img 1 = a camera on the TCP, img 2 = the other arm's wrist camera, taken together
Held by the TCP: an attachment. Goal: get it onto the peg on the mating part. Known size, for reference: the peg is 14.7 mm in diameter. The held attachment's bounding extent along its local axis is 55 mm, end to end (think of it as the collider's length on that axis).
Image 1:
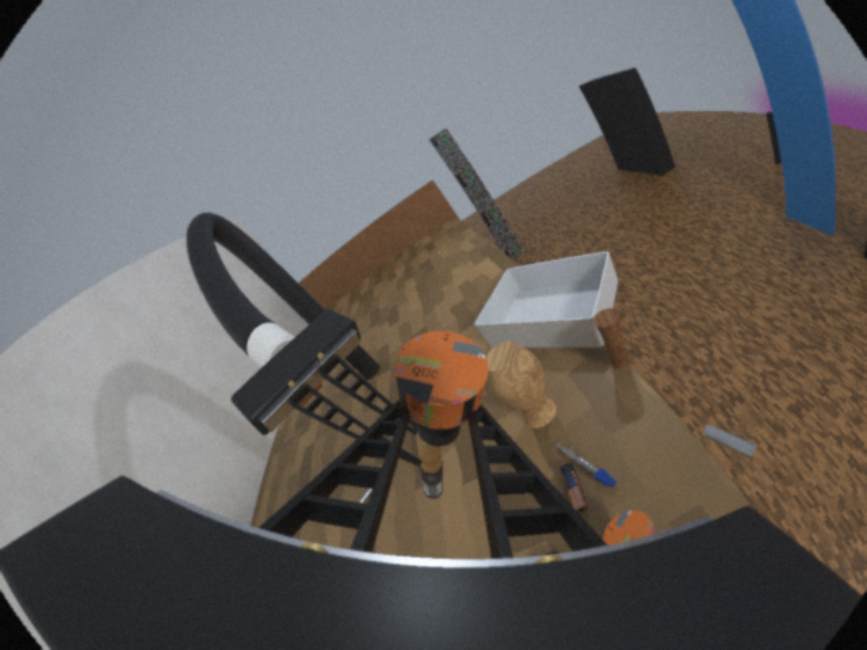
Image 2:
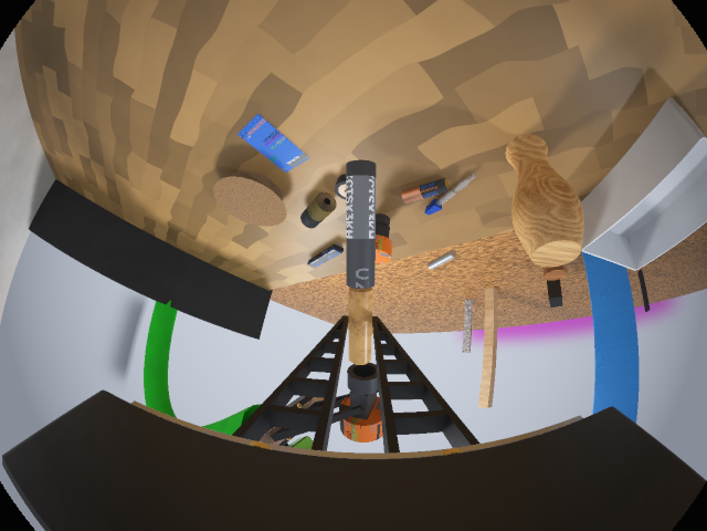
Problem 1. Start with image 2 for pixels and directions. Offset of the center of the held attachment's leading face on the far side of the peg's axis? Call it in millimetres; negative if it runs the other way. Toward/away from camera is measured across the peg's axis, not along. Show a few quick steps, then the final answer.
Image 2: leading end at (364, 370), peg at (359, 361)
Image 1: leading end at (438, 427), peg at (428, 434)
Let g be the gap along the axis, d the offset away from image 2's camera, and s the offset to the right in image 2
s ≈ 2.9 mm
In image 2 it looks 6.6 mm out along the axis: 0.86 g - 0.5 d = 6.6
In image 1 it looks 5.5 mm across the axis (right is positive): 0.79 d + 0.61 s = 5.5
Solving: g = 10.4 mm, d = 4.7 mm
Final answer: 4.7
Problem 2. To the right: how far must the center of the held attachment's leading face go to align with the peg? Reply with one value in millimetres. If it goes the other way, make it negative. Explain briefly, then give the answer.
Leading end at (364, 370), peg at (359, 361)
Gap along the axis ≈ 10.4 mm
Pushed straight on, it lands at (364, 357)
Its miss has a component of 4.4 px to the right
Scale that way ≈ 1.52 px/mm
Offset = 4.4 / 1.52 = 2.9 mm
Final answer: -2.9
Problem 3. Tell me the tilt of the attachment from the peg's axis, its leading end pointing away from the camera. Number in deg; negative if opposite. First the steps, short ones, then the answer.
Leading end at (364, 370)
50 mm back along its center line: (363, 421)
If it were straight, that would be at (362, 422)
The difference has a component of 1.0 px further from the camera
At about 0.84 px/mm, that's 1.0 / 0.84 = 1.2 mm
Its tail end leans asin(1.2 / 50) = 1° that way, so its leading end points nearer to the camera
Final answer: -1
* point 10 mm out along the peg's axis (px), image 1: (428, 427)
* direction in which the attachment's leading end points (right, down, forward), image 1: [-0.01, 0.71, 0.71]
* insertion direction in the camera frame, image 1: [0.02, 0.71, 0.71]
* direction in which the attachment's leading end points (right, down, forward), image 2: [-0.01, -0.98, -0.18]
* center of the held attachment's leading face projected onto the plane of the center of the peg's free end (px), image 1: (438, 435)
